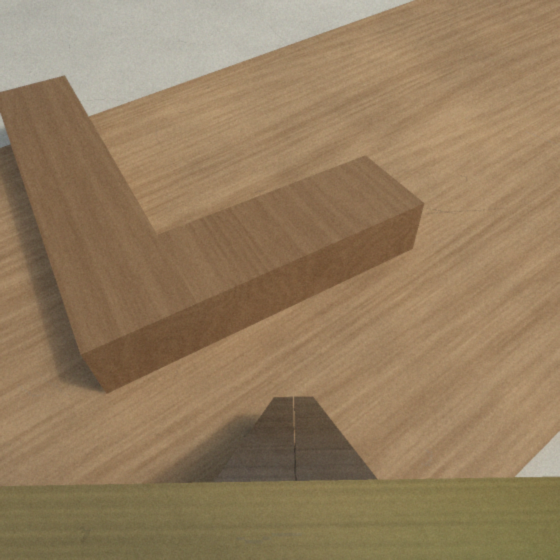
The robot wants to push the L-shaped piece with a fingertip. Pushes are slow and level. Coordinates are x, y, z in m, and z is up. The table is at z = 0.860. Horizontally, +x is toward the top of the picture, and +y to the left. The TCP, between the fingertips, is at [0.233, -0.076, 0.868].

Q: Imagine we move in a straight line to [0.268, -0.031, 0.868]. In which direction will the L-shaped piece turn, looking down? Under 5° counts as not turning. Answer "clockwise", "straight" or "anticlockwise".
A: clockwise

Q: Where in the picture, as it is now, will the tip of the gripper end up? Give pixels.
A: [129, 302]

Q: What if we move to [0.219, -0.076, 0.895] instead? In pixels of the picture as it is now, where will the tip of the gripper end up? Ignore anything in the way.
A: [293, 436]
